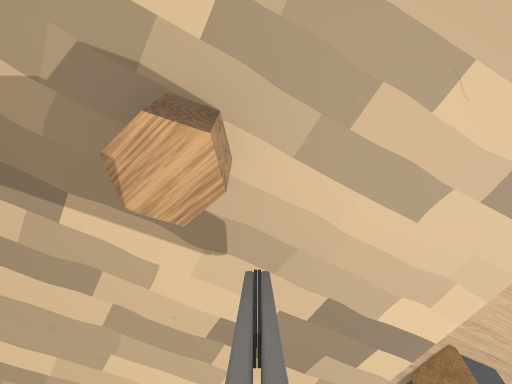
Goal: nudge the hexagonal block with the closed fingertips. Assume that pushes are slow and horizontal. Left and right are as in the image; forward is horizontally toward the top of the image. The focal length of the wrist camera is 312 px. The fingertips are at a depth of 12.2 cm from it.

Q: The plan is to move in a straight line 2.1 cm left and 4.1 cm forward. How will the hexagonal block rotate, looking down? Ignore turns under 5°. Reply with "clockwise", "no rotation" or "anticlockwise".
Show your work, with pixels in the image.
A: The push goes from [257, 286] to [193, 192].
In the image, it goes mostly up.
The center of mass is at [175, 157]. Projected to the push's height, it's at [171, 162].
The push's line passes through the center of mass.
Pushing up, through the center of mass, slides it with almost no turn.
Answer: no rotation
